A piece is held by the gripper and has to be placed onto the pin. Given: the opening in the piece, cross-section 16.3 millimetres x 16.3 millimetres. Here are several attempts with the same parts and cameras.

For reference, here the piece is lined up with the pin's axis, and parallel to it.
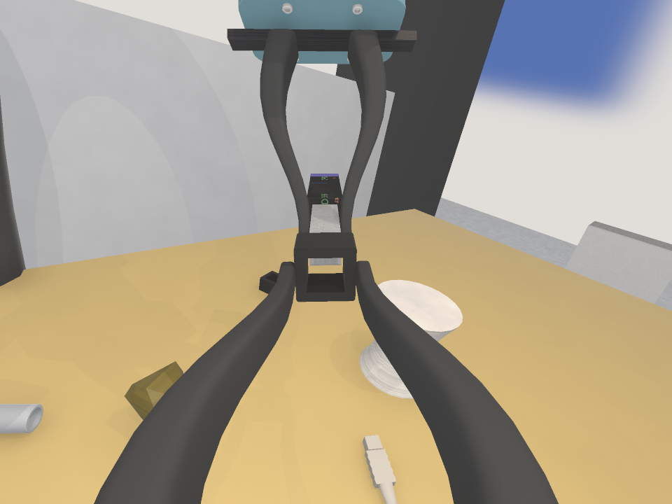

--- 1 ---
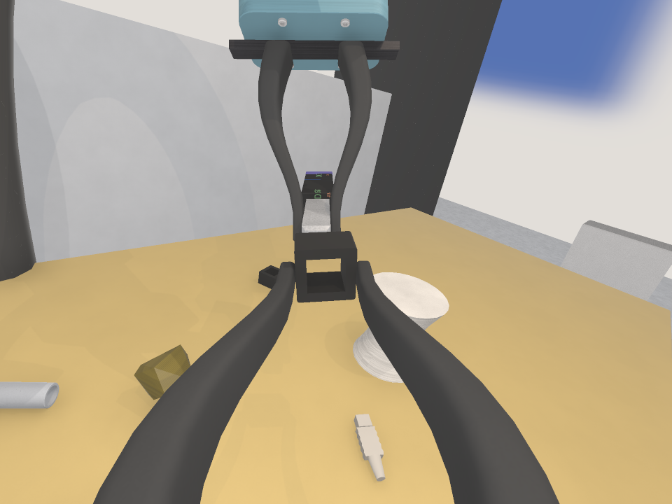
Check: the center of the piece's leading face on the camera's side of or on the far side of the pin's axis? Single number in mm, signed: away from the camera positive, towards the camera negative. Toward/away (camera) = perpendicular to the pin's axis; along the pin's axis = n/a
-2.7
